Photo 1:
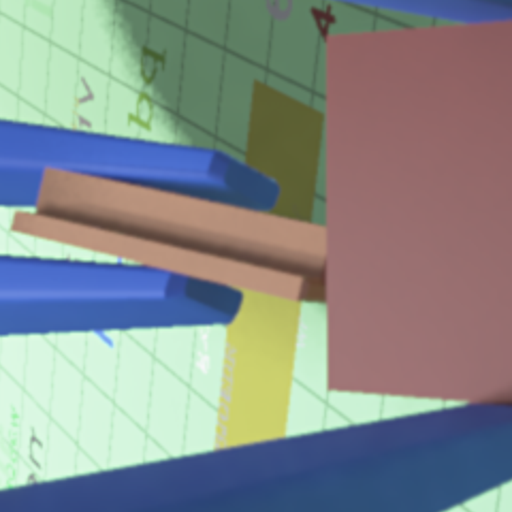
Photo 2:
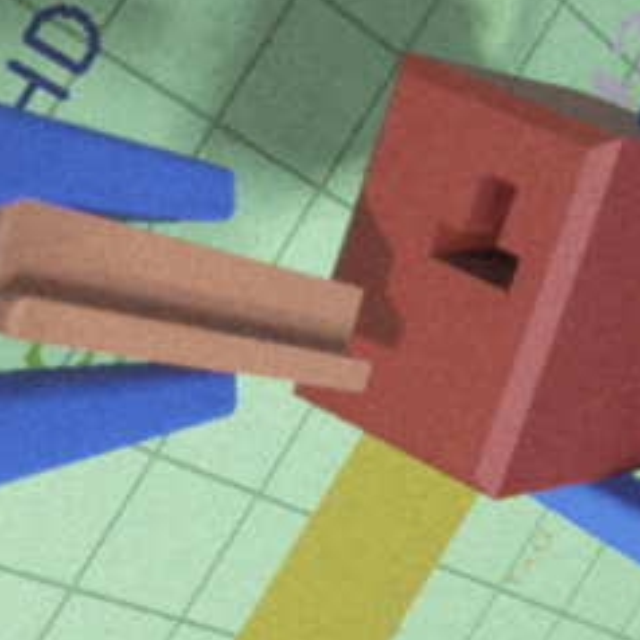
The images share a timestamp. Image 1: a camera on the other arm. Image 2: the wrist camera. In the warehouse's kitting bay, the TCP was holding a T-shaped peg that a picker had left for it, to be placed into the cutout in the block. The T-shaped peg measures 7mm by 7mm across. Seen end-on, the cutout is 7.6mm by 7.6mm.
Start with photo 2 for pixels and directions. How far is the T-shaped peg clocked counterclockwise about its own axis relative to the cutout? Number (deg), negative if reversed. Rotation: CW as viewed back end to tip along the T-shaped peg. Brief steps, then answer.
Across its tip, its midline runs from (326, 373) to (349, 292)
Matched to the cutout, that would run from (321, 371) to (354, 294)
So it's rolled about 8° counterclockwise
Final answer: 8

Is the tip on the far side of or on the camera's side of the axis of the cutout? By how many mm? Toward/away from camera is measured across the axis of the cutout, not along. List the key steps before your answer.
Photo 2: tip at (337, 332), cutout at (484, 226)
Photo 1: tip at (337, 267), cutout at (385, 160)
Let g be the gap along the axis, d the offset away from photo 2's camera, and s the offset downward in photo 2
s ≈ 8.0 mm
In photo 2 it looks 10.0 mm out along the axis: 0.51 g + 0.86 d - 0.05 s = 10.0
In photo 1 it looks 4.6 mm out along the axis: 0.69 g - 0.66 d + 0.29 s = 4.6
Solving: g = 9.5 mm, d = 6.5 mm
Final answer: 6.5 mm to the far side

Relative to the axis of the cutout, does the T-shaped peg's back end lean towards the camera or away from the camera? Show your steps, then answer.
If it were straight, the T-shaped peg would be seen about 35° from end-on
It's seen about 28° from end-on
Its back end leans 35 - 28 = 7° towards the camera, so its tip points away from the camera
Final answer: towards

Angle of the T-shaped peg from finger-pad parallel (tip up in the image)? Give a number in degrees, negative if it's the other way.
-7

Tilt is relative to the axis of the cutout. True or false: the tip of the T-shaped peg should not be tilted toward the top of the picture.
False

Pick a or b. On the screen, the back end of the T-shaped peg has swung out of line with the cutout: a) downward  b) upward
b

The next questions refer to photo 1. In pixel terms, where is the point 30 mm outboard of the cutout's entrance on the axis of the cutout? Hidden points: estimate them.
(161, 165)

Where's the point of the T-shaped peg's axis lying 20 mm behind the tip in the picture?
(181, 232)

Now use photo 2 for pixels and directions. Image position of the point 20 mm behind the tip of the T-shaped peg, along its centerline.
(185, 299)

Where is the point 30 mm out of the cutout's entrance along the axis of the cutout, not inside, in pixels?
(227, 209)

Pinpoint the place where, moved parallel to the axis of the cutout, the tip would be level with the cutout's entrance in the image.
(410, 330)

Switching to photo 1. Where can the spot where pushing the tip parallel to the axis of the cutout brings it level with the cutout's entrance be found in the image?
(413, 269)

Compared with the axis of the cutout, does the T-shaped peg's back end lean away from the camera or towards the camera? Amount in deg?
5° towards

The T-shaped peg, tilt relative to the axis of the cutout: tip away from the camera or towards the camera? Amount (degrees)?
5° away
